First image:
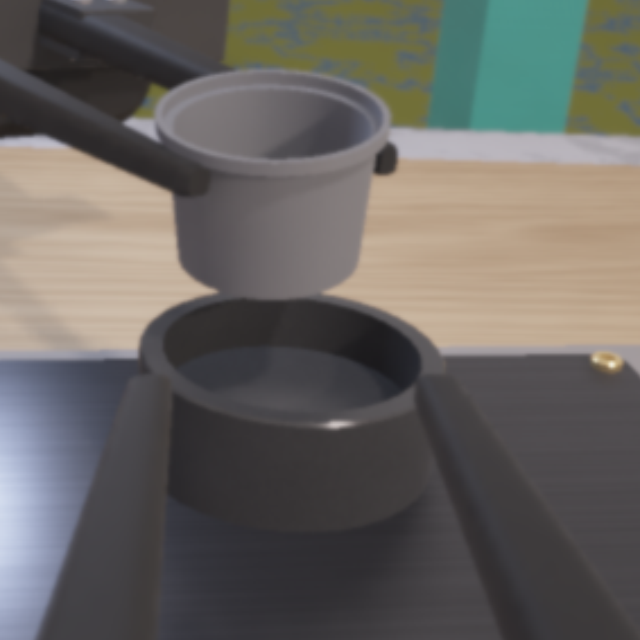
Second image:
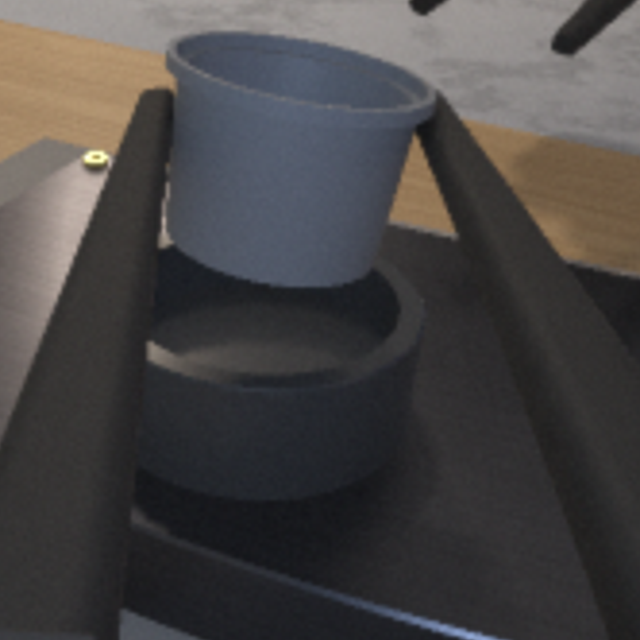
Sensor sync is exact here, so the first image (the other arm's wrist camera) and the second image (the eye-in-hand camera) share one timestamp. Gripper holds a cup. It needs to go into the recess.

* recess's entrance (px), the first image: (292, 349)
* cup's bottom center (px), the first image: (268, 254)
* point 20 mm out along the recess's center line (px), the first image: (304, 226)
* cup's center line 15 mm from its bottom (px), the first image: (270, 163)
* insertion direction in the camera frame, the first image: [-0.06, 0.89, 0.44]
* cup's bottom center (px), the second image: (270, 238)
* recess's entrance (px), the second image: (260, 295)
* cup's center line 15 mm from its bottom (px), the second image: (291, 127)
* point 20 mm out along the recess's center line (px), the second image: (270, 163)
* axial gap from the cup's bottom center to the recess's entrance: 12.8 mm
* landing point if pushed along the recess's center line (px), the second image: (264, 324)
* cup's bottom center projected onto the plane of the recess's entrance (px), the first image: (261, 330)
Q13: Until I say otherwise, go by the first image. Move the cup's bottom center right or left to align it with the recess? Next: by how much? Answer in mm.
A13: 4.9 mm right
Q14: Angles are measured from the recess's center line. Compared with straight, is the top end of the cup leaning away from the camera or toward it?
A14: Toward
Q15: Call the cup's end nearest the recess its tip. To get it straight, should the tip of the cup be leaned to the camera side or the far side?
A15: Lean it 7° to the camera side.
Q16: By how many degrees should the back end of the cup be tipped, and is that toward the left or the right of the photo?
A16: 3°, toward the right.
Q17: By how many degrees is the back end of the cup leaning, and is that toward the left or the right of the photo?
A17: 3°, toward the left.
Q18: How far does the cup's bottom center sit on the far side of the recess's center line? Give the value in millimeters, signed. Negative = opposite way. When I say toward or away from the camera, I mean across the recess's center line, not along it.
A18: 5.9
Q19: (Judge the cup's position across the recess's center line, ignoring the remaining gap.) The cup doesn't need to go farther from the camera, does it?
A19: No, it doesn't.
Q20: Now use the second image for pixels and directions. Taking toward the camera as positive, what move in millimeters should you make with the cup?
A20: -7.6 mm
